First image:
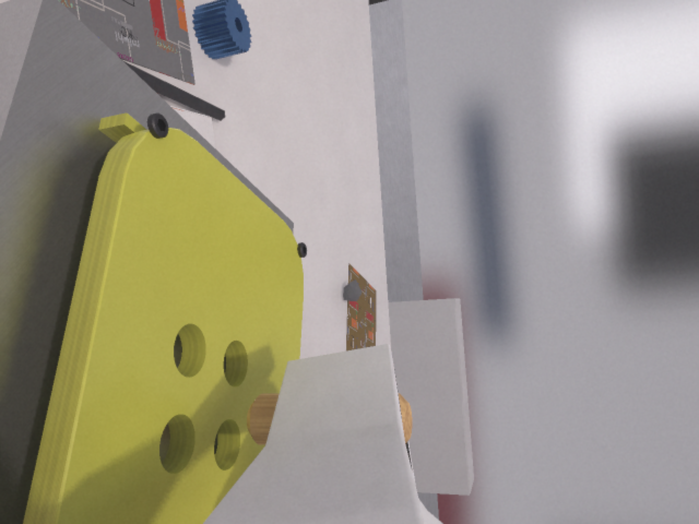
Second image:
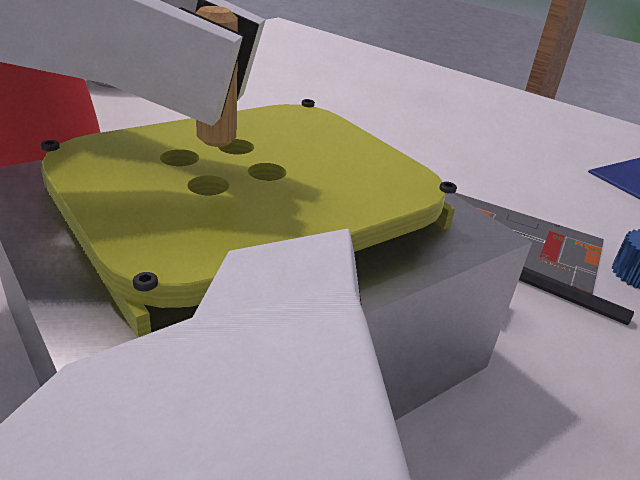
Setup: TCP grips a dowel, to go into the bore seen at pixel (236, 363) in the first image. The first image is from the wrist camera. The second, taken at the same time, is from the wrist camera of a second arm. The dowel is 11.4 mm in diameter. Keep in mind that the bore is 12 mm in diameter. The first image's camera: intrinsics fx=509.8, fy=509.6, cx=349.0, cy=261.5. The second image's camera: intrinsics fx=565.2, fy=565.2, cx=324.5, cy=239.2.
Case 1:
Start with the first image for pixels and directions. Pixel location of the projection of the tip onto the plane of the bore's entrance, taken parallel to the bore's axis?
(217, 418)

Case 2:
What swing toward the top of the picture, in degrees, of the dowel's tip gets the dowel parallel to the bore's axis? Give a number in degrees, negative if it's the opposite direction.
0

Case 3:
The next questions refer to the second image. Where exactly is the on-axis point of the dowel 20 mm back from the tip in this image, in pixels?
(215, 73)

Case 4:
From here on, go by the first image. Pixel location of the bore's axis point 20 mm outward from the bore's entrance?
(307, 361)

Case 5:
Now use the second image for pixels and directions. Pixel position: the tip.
(216, 141)

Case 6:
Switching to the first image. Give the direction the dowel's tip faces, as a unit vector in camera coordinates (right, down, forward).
[-0.95, 0.08, 0.31]

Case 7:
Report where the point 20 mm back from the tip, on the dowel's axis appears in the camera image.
(335, 419)

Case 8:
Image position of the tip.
(254, 418)

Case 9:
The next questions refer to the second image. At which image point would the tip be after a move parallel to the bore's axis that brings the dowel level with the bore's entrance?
(217, 172)

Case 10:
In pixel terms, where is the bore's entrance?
(267, 171)

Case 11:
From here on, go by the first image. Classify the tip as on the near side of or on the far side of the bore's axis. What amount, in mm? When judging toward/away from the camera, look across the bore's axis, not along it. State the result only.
7.4 mm to the near side

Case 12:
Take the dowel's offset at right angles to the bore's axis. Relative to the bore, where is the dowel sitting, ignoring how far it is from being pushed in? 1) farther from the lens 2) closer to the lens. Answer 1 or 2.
2
